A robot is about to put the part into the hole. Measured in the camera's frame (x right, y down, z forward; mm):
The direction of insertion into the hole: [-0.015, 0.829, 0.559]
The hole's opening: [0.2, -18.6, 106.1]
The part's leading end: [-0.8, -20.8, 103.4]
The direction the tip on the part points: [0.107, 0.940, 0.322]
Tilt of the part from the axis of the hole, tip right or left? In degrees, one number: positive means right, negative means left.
7
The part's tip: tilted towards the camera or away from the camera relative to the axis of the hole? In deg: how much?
15° towards
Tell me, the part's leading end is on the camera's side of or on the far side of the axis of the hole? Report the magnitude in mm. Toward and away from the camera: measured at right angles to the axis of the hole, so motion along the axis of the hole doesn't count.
1.0 mm to the camera's side
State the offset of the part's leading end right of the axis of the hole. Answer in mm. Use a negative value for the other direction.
-1.0
